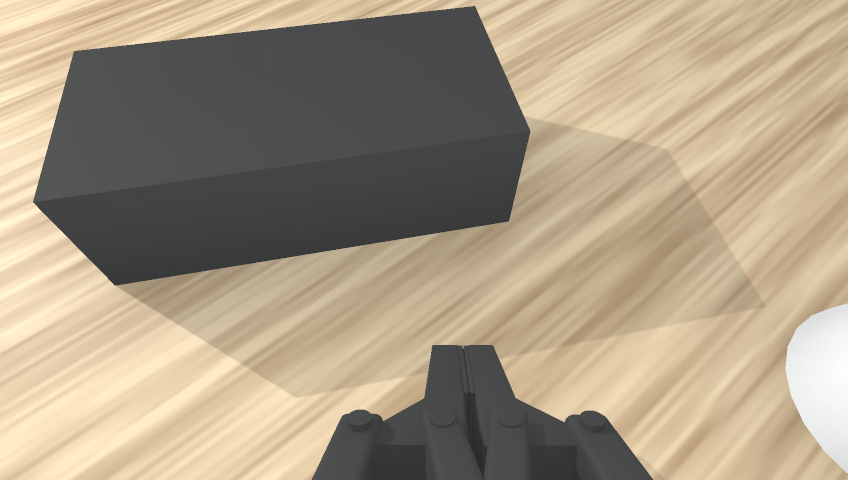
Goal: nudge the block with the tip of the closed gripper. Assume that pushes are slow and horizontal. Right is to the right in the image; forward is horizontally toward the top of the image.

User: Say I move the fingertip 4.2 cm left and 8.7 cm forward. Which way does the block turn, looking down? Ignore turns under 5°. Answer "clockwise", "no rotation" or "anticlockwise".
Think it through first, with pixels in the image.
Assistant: The push goes from (461, 381) to (328, 129).
In the image, it goes mostly up.
The center of mass is at (302, 140). Projected to the push's height, it's at (305, 152).
The push's line passes right of the center of mass.
Pushing up, right of the center of mass, turns it counterclockwise.
Answer: anticlockwise

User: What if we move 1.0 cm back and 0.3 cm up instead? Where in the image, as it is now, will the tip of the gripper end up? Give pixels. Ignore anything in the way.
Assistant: (464, 420)

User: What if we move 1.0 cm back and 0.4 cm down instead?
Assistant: (462, 428)
